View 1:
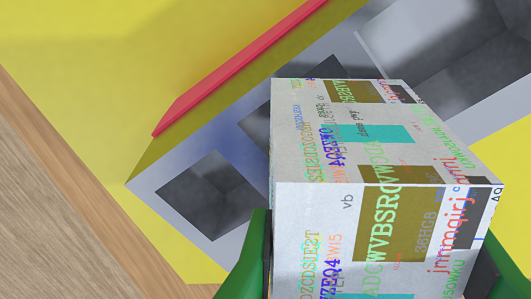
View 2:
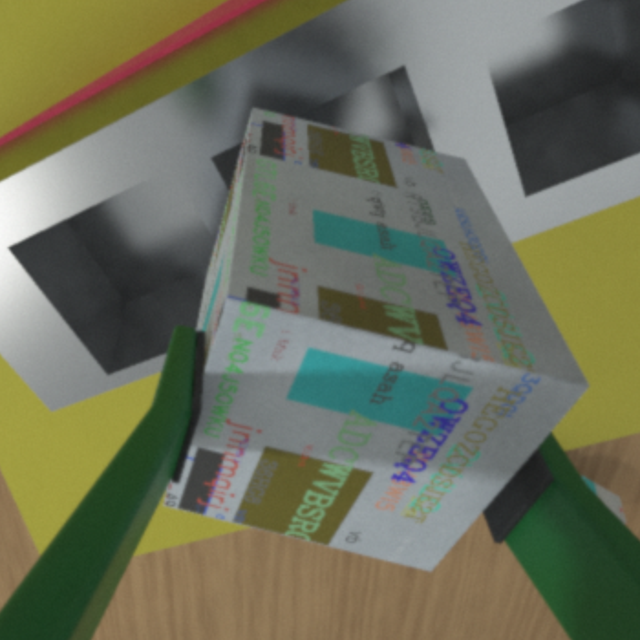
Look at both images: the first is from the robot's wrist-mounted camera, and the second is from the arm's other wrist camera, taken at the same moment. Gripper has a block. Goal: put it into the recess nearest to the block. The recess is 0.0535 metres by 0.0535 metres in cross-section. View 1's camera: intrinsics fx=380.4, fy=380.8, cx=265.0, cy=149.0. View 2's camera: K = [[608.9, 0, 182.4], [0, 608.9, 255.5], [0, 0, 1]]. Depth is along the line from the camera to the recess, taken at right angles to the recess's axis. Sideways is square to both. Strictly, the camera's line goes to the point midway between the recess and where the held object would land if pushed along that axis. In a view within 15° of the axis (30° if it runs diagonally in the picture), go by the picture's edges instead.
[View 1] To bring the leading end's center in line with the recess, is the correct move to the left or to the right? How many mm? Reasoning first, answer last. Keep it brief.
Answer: Leading end at (330, 136), recess at (317, 133)
Gap along the axis ≈ 9.8 mm
Pushed straight in, it lands at (328, 126)
Its miss has a component of 12.1 px to the right
Scale that way ≈ 2.2 px/mm
Offset = 12.1 / 2.2 = 5.5 mm
So: left, 5.5 mm

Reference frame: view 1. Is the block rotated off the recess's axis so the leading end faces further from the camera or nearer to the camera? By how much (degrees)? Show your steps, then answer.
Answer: Leading end at (330, 136)
50 mm back along its center line: (353, 208)
If it were straight, that would be at (342, 214)
The difference has a component of 4.8 px nearer to the camera
At about 2.37 px/mm, that's 4.8 / 2.37 = 2.0 mm
Its tail end leans asin(2.0 / 50) = 2° that way, so its leading end points further from the camera
So: further, 2°

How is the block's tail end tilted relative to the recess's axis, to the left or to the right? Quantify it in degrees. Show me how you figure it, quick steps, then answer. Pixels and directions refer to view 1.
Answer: Leading end at (330, 136)
50 mm back along its center line: (353, 208)
If it were straight, that would be at (342, 214)
The difference has a component of 12.0 px to the right
At about 3.17 px/mm, that's 12.0 / 3.17 = 3.8 mm
Its tail end leans asin(3.8 / 50) = 4° that way, so its leading end points to the left
So: right, 4°

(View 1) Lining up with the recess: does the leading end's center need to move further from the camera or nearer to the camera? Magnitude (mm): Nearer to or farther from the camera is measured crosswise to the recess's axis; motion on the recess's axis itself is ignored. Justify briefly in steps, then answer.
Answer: View 1: leading end at (330, 136), recess at (317, 133)
View 2: leading end at (323, 222), recess at (340, 196)
Let g be the gap along the axis, d the offset away from view 1's camera, and s the offset to the right in view 1
s ≈ 5.5 mm
In view 1 it looks 2.2 mm out along the axis: 0.5 g + 0.87 d - 0.03 s = 2.2
In view 2 it looks 5.1 mm out along the axis: 0.47 g - 0.81 d - 0.35 s = 5.1
Solving: g = 9.9 mm, d = -2.9 mm
So: further, 2.9 mm

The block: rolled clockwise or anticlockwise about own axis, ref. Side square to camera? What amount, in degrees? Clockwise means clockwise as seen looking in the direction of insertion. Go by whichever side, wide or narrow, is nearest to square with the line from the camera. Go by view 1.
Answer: clockwise, 21°
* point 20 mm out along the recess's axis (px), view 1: (319, 156)
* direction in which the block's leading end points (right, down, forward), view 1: [0.00, -0.48, 0.88]
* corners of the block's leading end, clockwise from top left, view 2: (252, 107), (464, 158), (382, 318), (206, 275)
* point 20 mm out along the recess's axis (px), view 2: (352, 232)
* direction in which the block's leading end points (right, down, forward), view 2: [0.14, -0.56, 0.82]
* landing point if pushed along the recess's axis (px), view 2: (319, 205)

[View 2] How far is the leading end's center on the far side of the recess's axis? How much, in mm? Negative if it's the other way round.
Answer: 0.7

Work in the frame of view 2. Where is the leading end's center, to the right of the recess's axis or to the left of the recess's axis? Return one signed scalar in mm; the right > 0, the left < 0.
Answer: -6.2
